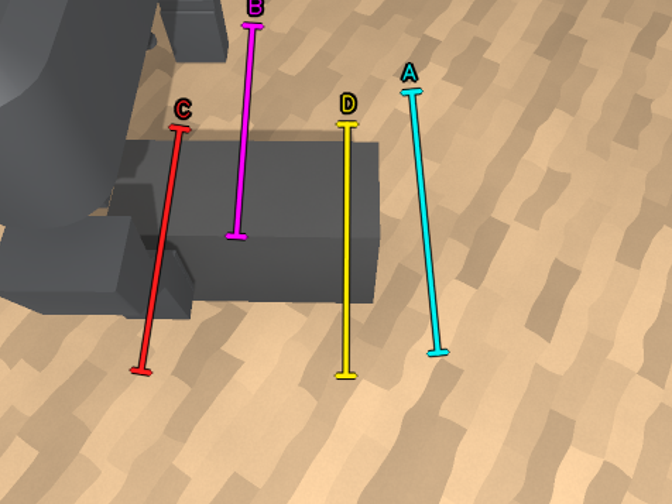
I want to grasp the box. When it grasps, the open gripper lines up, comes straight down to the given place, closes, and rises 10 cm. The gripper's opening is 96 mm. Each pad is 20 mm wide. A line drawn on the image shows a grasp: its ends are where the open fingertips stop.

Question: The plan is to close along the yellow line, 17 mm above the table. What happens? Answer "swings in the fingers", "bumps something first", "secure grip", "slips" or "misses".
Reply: secure grip
